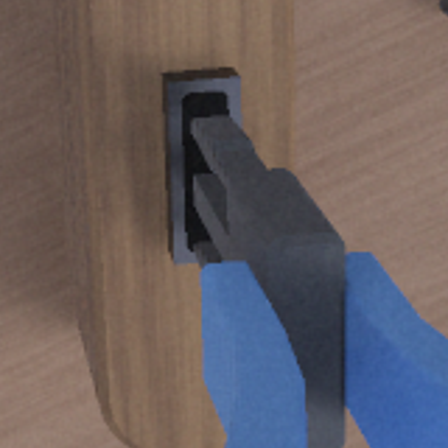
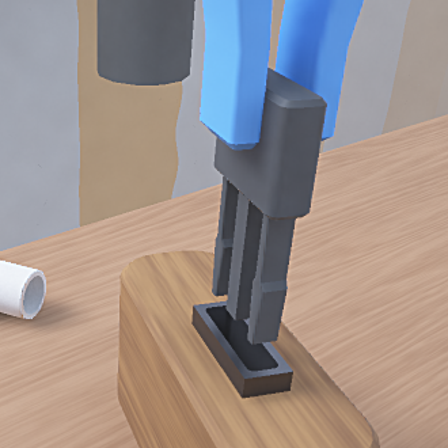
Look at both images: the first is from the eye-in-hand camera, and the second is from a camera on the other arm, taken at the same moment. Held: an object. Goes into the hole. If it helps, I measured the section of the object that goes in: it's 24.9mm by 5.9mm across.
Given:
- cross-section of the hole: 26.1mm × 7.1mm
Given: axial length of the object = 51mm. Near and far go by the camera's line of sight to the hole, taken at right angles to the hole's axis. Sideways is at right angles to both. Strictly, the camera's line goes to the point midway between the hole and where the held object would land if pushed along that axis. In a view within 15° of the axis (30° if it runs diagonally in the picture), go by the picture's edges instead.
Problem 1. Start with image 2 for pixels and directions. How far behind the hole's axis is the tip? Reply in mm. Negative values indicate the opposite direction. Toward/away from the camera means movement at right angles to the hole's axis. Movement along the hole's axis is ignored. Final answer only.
0.4

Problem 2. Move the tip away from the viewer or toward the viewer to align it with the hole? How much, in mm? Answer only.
0.4 mm toward

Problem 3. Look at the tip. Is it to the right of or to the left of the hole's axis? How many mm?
0.1 mm right

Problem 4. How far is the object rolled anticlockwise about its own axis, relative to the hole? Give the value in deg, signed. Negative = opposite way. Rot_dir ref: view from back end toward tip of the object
0

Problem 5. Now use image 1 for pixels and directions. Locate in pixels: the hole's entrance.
[206, 172]

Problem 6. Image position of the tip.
[213, 187]

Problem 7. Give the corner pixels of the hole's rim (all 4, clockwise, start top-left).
[180, 93], [228, 89], [232, 249], [186, 252]

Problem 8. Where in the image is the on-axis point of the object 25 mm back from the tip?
[254, 258]

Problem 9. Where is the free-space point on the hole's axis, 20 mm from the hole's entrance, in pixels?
[237, 224]

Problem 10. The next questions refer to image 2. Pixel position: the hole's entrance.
[239, 336]

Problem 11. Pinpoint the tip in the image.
[242, 314]

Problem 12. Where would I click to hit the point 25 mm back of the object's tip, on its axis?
[255, 209]

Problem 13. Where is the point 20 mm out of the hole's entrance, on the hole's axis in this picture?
[249, 255]

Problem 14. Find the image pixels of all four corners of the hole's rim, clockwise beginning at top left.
[203, 308], [231, 304], [281, 367], [249, 372]

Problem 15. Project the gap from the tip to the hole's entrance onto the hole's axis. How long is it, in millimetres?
5.3 mm

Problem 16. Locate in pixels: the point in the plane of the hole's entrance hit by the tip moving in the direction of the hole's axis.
[240, 335]

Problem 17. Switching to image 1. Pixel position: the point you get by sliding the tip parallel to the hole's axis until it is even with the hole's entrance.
[205, 174]
